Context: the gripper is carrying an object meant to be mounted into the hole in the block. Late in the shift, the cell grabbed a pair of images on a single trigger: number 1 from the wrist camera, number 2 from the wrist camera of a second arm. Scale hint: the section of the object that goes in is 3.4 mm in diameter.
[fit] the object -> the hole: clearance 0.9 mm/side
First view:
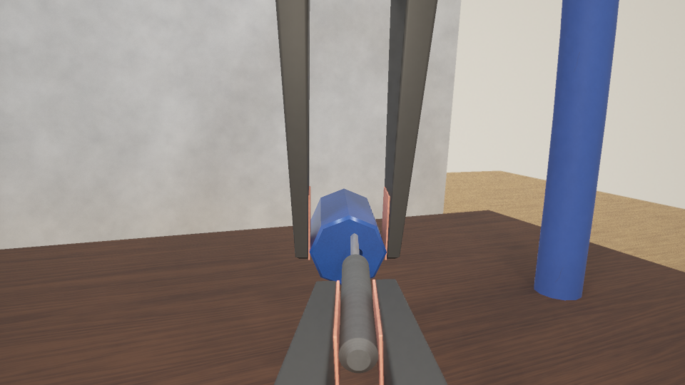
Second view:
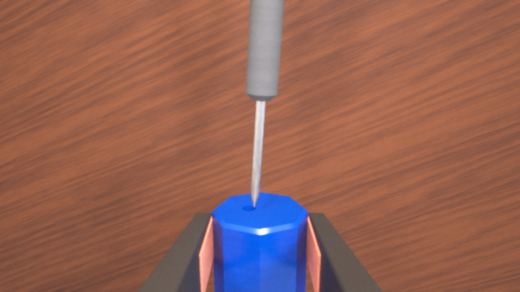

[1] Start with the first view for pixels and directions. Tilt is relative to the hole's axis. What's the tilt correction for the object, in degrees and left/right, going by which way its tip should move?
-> 3° left
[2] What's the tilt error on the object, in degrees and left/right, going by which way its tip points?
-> 3° right
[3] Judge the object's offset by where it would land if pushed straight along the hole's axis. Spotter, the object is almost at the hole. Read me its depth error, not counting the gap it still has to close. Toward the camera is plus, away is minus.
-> +12.2 mm
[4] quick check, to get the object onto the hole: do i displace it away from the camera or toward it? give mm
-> away from the camera, 12.2 mm
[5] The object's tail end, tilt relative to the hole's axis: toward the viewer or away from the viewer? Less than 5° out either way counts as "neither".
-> neither
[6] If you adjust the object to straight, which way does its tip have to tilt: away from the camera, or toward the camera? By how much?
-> Toward the camera, 3 degrees
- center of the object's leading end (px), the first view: (354,233)
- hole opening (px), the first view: (357,253)
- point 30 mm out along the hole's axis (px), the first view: (363,283)
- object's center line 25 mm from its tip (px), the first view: (355,253)
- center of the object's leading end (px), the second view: (254,206)
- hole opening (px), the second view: (249,208)
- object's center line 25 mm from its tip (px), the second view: (258,135)
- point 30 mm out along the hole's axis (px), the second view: (248,129)
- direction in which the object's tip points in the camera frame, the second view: [-0.06, 0.96, 0.29]
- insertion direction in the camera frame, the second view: [0.00, 0.97, 0.25]
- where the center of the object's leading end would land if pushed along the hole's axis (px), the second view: (254,222)
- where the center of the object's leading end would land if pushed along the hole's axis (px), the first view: (353,229)
